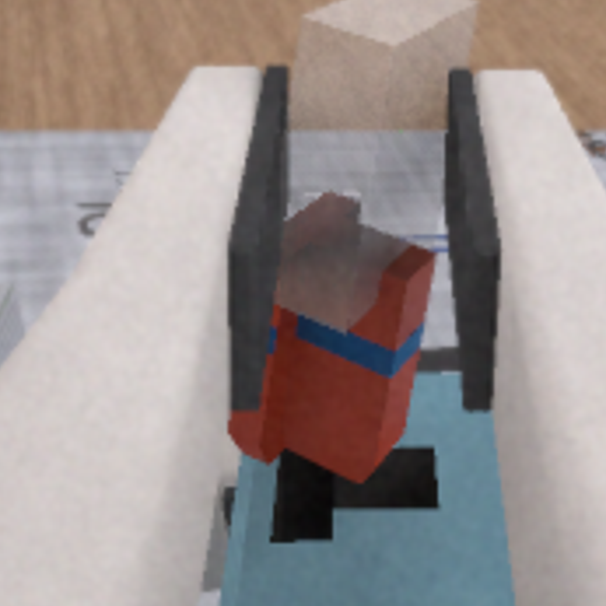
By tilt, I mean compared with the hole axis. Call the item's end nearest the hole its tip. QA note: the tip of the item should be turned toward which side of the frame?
Right

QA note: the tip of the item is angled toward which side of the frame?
Left

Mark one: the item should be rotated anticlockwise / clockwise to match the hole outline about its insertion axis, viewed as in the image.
anticlockwise

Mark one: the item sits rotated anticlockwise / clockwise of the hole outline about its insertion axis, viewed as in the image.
clockwise

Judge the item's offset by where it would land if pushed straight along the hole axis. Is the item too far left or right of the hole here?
left

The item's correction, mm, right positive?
3.1 mm

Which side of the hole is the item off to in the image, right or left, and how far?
Left, 3.1 mm

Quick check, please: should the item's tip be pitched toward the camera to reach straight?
No

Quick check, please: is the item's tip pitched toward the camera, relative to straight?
Yes
